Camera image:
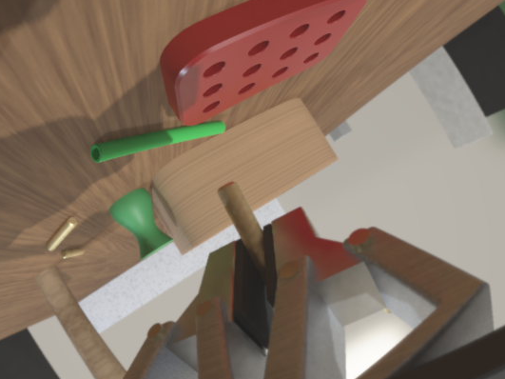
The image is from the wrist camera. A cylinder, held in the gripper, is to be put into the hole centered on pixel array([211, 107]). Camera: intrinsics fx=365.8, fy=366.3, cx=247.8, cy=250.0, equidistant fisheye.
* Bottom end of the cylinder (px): (225, 185)
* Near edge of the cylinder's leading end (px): (224, 184)
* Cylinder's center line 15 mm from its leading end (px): (252, 236)
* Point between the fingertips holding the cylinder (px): (267, 250)
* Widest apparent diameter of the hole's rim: 20 px
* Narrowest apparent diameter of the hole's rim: 6 px
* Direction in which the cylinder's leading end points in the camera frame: [-0.47, -0.88, -0.08]
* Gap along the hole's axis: 31.8 mm
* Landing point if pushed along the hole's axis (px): (165, 89)
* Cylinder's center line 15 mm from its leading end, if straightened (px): (255, 234)
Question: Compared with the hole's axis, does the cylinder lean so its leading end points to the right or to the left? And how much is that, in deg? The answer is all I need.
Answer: 4° right
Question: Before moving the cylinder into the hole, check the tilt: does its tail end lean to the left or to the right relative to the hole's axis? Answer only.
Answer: Left
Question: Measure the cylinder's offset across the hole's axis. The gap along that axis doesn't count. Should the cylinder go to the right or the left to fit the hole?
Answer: It should go to the right.
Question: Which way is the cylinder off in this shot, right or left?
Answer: It's off to the left.
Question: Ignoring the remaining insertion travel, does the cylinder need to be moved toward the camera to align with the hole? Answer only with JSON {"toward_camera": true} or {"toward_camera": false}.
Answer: {"toward_camera": false}
